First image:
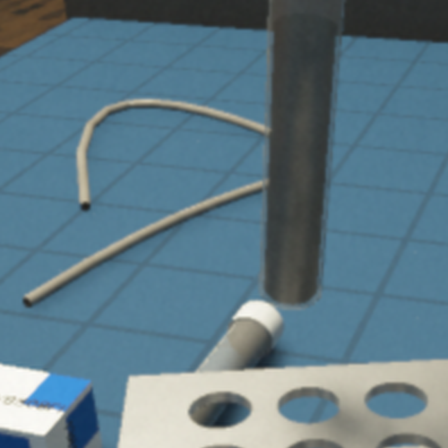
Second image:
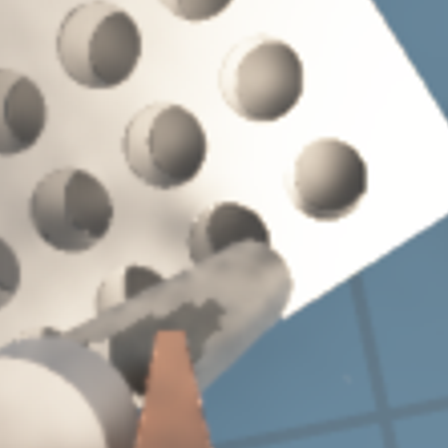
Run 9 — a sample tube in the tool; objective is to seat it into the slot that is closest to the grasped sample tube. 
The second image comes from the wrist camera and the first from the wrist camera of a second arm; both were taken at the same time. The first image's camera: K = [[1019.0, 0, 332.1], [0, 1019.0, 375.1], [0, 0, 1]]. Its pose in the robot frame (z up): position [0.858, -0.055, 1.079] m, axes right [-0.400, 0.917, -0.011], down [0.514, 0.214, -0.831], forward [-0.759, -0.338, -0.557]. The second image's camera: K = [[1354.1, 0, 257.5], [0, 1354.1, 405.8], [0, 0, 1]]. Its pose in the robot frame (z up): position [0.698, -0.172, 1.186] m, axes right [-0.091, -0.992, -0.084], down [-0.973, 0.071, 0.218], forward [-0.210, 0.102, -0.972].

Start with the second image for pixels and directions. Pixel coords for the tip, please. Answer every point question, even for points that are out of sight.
(251,284)

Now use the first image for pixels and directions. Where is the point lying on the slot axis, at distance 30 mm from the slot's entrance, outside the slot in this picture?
(305,297)

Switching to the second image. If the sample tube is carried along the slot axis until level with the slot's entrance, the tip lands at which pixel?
(264,265)

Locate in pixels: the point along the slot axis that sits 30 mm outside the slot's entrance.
(210,262)

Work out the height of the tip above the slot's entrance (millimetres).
27.1

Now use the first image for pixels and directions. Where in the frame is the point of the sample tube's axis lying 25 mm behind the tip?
(295,198)

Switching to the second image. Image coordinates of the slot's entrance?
(229,244)

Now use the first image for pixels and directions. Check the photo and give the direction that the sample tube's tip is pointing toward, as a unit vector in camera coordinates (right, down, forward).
[-0.07, 0.80, 0.59]

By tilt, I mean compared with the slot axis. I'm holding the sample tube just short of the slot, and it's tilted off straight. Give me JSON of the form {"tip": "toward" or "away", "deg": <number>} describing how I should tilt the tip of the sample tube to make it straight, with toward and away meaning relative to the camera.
{"tip": "toward", "deg": 3}

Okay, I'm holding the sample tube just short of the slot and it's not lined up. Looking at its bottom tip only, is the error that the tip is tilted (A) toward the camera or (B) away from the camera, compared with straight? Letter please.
B

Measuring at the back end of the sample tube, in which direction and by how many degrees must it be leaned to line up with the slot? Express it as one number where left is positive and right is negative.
+5°

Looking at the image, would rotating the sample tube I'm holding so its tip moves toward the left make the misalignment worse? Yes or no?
Yes

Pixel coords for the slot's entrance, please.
(308,404)

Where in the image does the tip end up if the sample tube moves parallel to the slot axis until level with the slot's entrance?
(293,389)

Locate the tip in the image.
(290,294)

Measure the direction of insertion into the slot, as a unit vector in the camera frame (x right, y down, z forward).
[0.01, 0.83, 0.56]

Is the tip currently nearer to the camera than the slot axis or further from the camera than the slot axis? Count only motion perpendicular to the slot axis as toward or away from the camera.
Further

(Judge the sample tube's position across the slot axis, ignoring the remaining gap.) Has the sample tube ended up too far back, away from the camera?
Yes

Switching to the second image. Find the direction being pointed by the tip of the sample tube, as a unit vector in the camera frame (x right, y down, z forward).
[0.18, -0.22, 0.96]

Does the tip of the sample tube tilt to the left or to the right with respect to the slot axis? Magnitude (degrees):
5° right

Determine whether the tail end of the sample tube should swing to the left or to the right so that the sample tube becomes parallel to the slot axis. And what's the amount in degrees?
5° right
